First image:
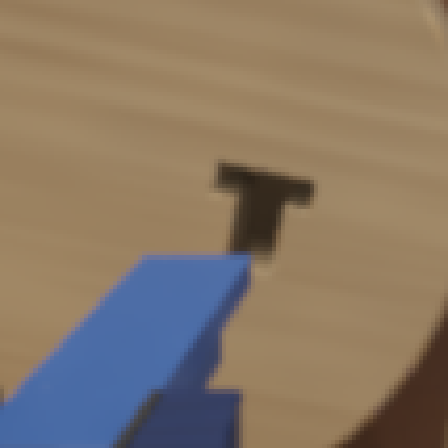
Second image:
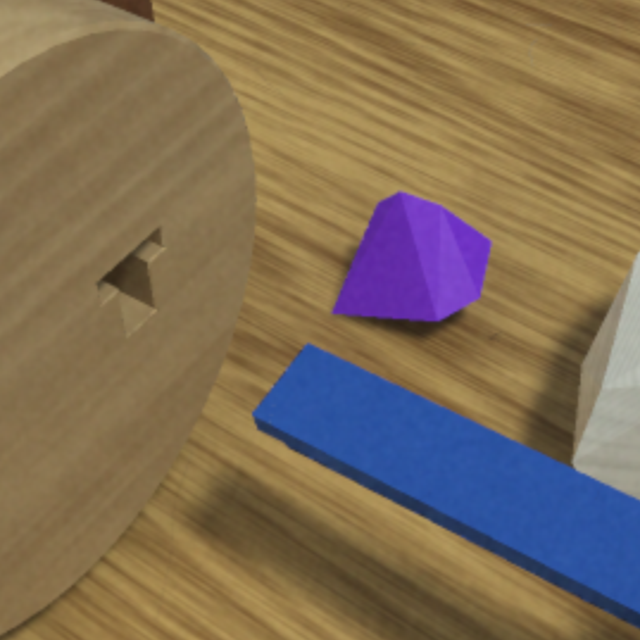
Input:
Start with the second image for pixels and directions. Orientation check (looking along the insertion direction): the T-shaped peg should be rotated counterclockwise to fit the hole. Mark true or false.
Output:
False
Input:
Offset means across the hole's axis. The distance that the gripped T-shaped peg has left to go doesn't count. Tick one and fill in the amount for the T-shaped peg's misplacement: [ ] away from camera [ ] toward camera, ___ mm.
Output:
Away from camera, 2.9 mm
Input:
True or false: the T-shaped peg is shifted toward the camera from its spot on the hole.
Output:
False
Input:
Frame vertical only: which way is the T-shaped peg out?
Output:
Toward the bottom
